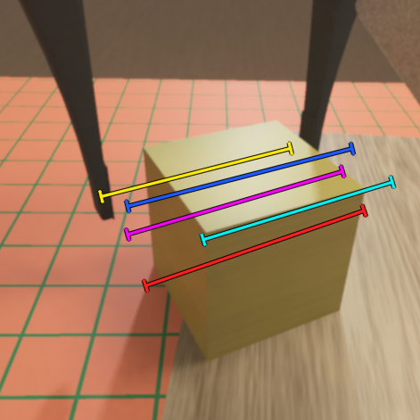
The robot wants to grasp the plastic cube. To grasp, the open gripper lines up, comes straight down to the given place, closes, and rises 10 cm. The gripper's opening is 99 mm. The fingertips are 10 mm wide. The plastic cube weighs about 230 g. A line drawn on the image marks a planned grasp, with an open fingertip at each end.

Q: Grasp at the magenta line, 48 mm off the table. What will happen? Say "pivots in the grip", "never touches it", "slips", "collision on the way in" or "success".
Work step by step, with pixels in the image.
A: Open fingertips: (127, 234) and (342, 171)
Way in: clear.
The fingers overlap it by 15 mm from their tips.
Width at the pads: 63 mm
Once gripped, the pads press on it head-on.
Weight: about 230 g
Center of mass: (244, 231), 1 mm horizontally from the middle of where it's gripped
The pads can hold that.
Answer: success
